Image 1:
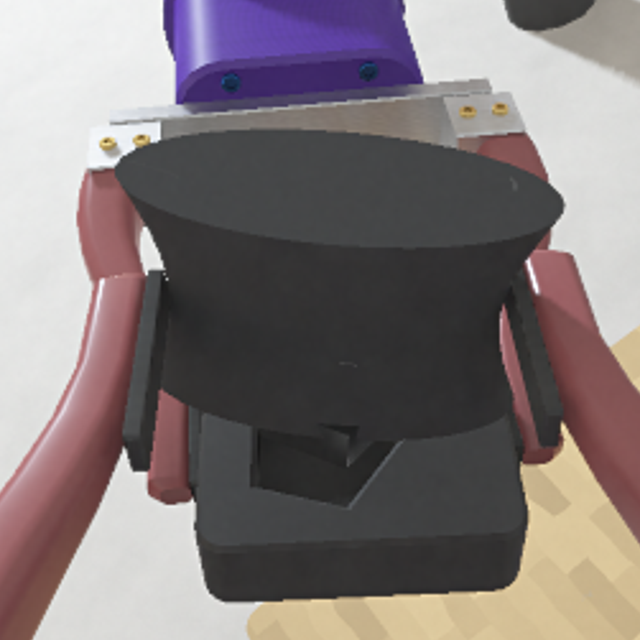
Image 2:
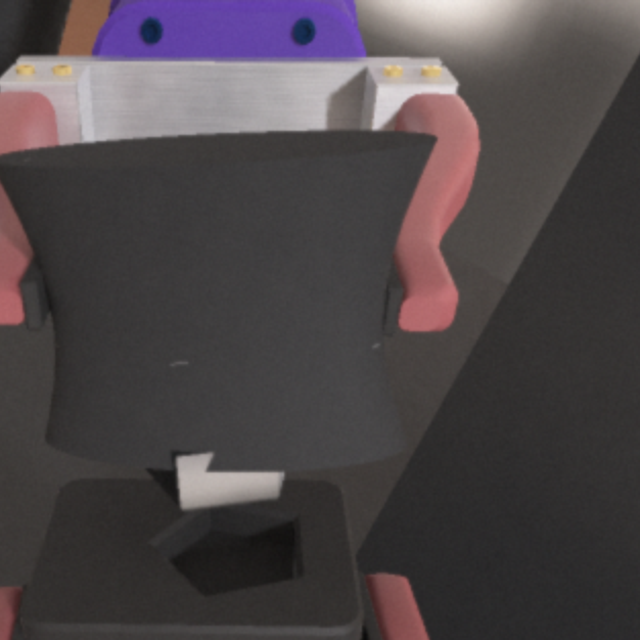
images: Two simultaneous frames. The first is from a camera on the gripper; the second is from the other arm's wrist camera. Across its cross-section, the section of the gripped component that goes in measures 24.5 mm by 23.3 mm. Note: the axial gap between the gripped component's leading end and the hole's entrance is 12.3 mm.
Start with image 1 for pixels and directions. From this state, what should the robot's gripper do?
Swing the gripped component's rear end 3° to the left and 4° further from the camera, pivoting on its tip. Twist it 8° anticlockwise, as seen from its rear end. Move the gripped component 1.9 mm to the left and 2.2 mm further from the camera. Then push it straight in.
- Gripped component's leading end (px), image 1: (329, 406)
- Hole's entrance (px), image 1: (319, 443)
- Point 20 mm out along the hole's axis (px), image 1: (315, 364)
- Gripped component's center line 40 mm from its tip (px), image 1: (335, 226)
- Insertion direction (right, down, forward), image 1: [0.03, 0.73, 0.68]
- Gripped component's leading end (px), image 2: (221, 475)
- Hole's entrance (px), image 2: (232, 543)
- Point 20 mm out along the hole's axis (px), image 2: (232, 441)
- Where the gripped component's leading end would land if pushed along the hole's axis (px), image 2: (221, 535)
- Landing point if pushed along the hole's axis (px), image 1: (330, 453)
